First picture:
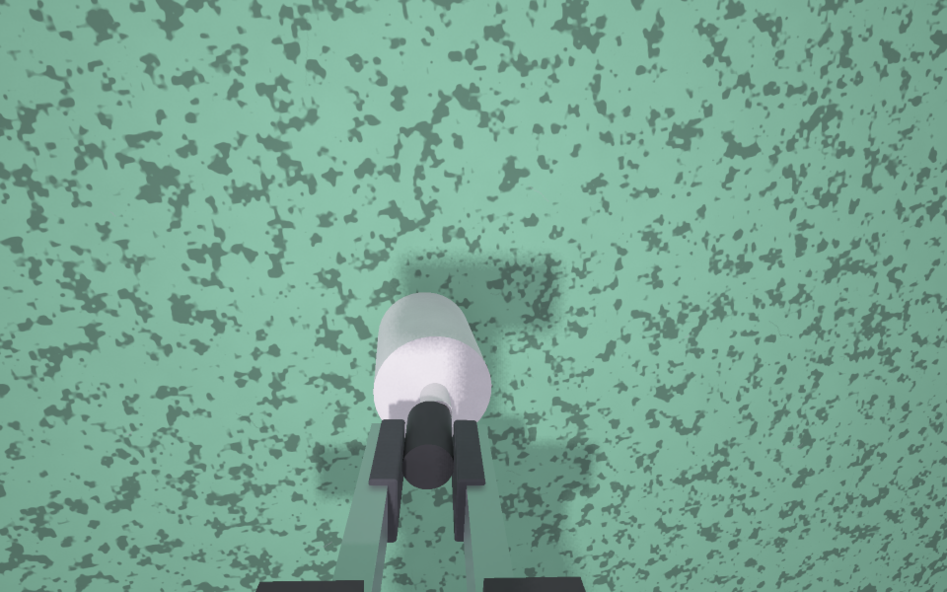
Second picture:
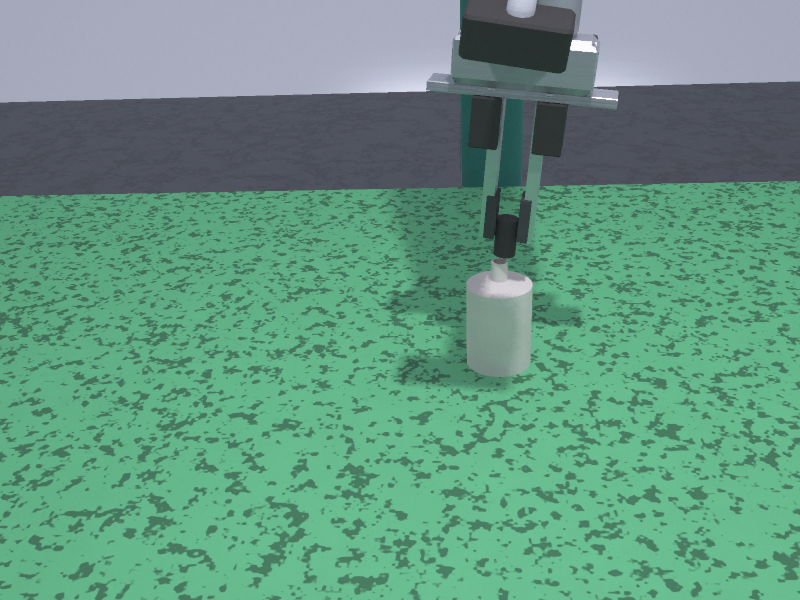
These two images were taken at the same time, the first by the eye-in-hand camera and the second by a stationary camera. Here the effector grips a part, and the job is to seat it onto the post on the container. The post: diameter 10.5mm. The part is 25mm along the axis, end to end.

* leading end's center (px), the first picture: (429, 420)
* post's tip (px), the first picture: (437, 414)
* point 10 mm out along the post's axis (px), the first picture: (440, 430)
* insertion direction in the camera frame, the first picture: [-0.16, -0.28, 0.95]
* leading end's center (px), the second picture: (504, 254)
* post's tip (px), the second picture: (499, 260)
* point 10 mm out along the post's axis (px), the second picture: (499, 246)
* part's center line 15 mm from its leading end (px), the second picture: (506, 232)
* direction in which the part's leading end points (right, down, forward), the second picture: [-0.04, 0.89, 0.46]
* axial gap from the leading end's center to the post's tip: 6 mm
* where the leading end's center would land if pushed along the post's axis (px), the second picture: (504, 261)
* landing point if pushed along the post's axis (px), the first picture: (428, 411)
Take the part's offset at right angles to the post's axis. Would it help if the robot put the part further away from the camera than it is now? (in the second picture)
Yes
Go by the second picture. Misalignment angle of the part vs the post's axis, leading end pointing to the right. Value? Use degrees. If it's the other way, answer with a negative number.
-4.9
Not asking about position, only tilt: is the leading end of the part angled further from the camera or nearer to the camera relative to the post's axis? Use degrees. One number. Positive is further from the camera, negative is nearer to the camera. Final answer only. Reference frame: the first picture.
+1.1
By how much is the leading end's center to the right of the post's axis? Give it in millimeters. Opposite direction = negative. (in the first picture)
-3
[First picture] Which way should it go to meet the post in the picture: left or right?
Right
